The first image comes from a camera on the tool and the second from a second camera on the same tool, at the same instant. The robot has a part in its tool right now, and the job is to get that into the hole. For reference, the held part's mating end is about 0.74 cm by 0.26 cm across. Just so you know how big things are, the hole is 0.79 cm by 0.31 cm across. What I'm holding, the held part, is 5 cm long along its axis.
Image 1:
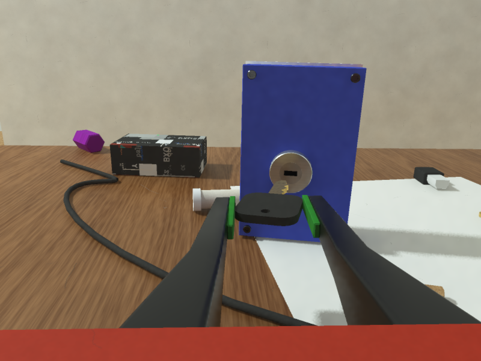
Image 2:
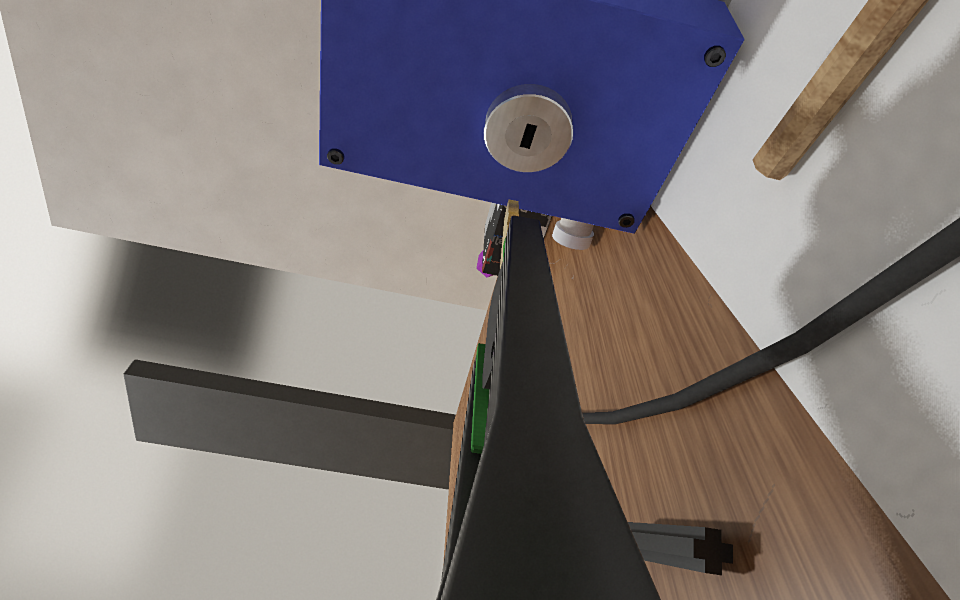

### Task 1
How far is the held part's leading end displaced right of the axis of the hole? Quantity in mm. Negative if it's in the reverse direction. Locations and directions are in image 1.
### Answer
-3
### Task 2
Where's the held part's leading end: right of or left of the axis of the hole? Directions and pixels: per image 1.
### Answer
Left
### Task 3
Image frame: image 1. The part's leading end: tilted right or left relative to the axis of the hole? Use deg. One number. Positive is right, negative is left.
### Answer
8
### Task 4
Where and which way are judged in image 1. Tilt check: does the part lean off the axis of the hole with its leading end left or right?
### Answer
Right
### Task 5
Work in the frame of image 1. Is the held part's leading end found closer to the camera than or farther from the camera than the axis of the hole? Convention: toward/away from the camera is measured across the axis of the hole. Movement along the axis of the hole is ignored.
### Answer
Closer
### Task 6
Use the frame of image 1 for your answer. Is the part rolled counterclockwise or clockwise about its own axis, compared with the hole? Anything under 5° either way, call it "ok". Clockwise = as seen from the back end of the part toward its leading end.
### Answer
ok
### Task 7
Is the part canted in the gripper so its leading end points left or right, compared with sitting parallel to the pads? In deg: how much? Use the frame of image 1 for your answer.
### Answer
Right, 15°
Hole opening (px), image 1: (290, 173)
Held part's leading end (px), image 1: (283, 182)
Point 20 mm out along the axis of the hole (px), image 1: (289, 184)
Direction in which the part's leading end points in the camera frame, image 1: [0.27, -0.29, 0.92]
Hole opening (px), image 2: (528, 136)
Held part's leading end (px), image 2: (512, 203)
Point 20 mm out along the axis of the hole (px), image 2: (527, 177)
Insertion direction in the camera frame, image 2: [0.07, -0.74, 0.67]
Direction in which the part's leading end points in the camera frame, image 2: [0.09, -0.82, 0.56]
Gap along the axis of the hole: 28 mm
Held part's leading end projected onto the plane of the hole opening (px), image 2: (515, 143)
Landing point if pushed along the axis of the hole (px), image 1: (285, 168)
